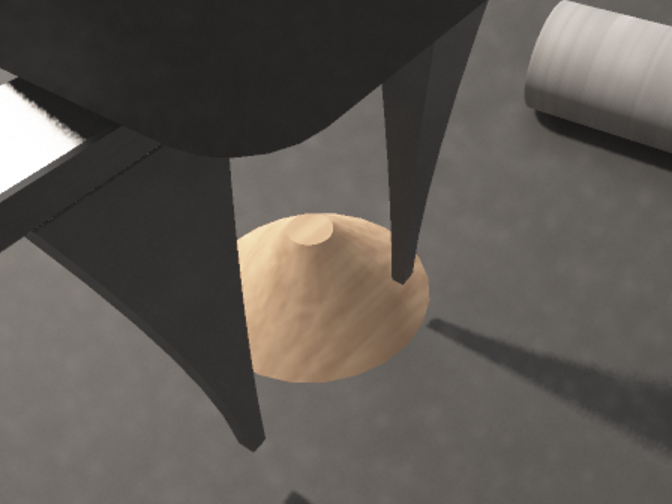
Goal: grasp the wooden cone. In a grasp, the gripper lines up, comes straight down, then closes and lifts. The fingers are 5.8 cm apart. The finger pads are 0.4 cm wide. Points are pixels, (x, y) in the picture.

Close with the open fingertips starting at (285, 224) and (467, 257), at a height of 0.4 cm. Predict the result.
A finger hits the wooden cone on the way in.
